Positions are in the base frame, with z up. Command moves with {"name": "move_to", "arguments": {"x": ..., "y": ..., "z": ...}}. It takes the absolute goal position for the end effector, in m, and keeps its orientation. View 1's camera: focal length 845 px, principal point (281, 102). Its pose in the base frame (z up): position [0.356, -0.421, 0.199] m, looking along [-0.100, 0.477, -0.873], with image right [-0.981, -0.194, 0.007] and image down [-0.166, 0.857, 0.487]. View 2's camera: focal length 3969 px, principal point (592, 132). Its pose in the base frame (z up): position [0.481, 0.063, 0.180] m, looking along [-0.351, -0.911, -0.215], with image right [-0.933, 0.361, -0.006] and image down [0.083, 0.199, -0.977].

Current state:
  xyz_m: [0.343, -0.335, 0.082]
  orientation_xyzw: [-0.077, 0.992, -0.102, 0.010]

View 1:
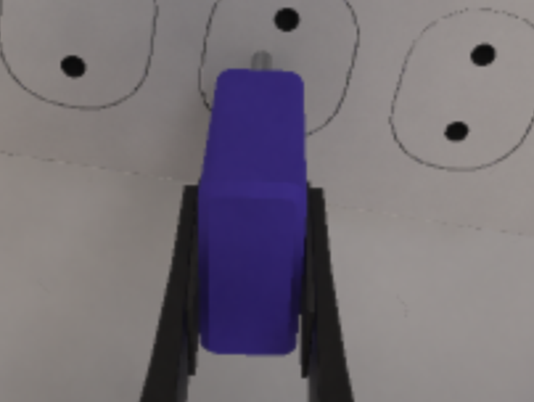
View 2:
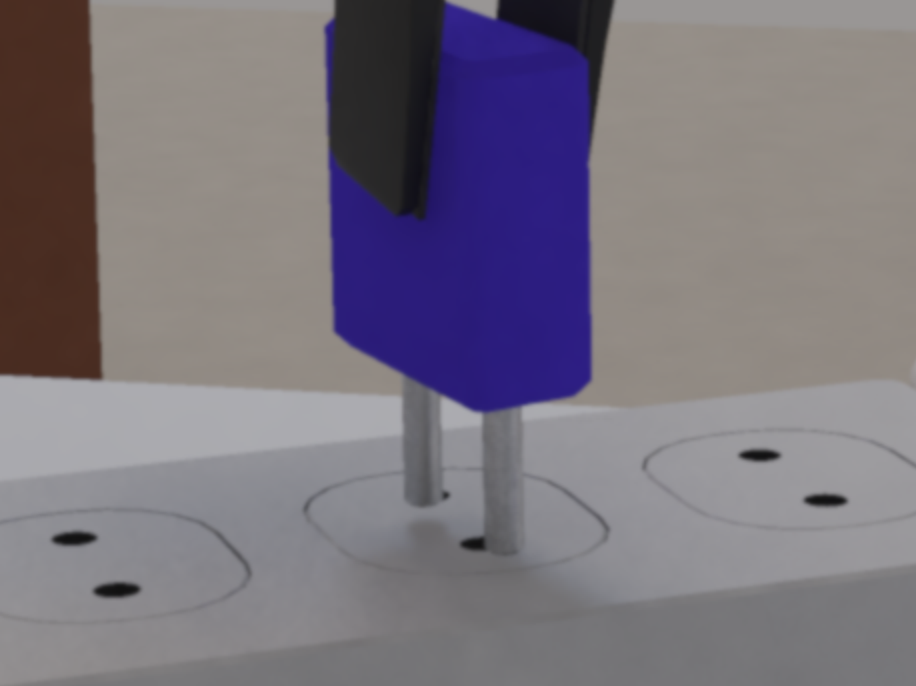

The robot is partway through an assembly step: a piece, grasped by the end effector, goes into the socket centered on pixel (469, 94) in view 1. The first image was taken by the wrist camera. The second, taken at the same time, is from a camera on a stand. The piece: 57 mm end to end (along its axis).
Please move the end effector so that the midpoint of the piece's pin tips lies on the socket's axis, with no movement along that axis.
{"name": "move_to", "arguments": {"x": 0.299, "y": -0.344, "z": 0.082}}

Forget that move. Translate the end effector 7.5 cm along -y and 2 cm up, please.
{"name": "move_to", "arguments": {"x": 0.343, "y": -0.410, "z": 0.102}}
